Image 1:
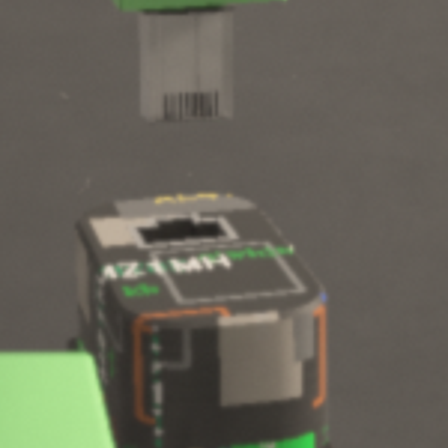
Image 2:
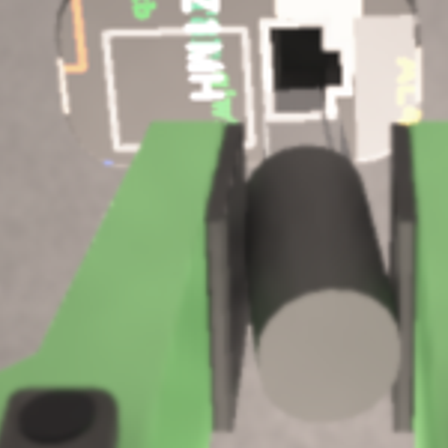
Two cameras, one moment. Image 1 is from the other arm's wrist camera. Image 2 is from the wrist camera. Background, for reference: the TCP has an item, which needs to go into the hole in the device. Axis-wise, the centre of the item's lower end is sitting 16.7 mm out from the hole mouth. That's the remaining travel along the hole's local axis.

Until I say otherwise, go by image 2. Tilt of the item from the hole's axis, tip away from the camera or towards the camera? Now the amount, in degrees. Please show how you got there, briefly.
Tip at [291, 135]
30 mm back along its center line: [317, 287]
If it were straight, that would be at [274, 280]
The difference has a component of 4.0 px away from the camera
At about 9.58 px/mm, that's 4.0 / 9.58 = 0.4 mm
Its rear end leans asin(0.4 / 30) = 1° that way, so its tip points towards the camera
So: 1 degree towards
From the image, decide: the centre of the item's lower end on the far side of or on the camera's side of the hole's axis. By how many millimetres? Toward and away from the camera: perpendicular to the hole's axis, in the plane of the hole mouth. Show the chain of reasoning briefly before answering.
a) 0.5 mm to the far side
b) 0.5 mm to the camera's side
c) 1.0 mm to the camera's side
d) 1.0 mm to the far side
Image 2: tip at [291, 135], hole at [298, 69]
Image 1: tip at [186, 117], hole at [182, 232]
Let g be the gap along the axis, d the offset away from image 2's camera, and s the offset to the right in image 2
s ≈ 0.2 mm
In image 2 it looks 7.5 mm out along the axis: 0.39 g + 0.92 d = 7.5
In image 1 it looks 15.7 mm out along the axis: 0.93 g + 0.02 d + 0.36 s = 15.7
Solving: g = 16.8 mm, d = 1.0 mm
So: d
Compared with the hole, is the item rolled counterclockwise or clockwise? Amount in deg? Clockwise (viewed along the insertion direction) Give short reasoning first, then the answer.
Across its tip, its midline runs from [253, 137] to [330, 133]
Matched to the hole, that would run from [253, 138] to [330, 131]
So it's rolled about 2° clockwise
So: 2 degrees clockwise
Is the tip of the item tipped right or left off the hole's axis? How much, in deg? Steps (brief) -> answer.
Tip at [291, 135]
30 mm back along its center line: [317, 287]
If it were straight, that would be at [274, 280]
The difference has a component of 43.3 px right
At about 10.94 px/mm, that's 43.3 / 10.94 = 4.0 mm
Its rear end leans asin(4.0 / 30) = 8° that way, so its tip points left
So: 8 degrees left
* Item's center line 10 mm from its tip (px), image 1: [185, 45]
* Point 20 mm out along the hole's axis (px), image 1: [179, 95]
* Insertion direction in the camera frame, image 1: [0.05, 0.96, 0.28]
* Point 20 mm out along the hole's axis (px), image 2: [290, 139]
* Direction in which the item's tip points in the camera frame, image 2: [-0.13, -0.32, 0.94]
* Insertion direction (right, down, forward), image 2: [0.00, -0.29, 0.96]
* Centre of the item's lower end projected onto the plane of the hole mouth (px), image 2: [298, 77]
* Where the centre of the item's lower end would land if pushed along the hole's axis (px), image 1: [189, 231]
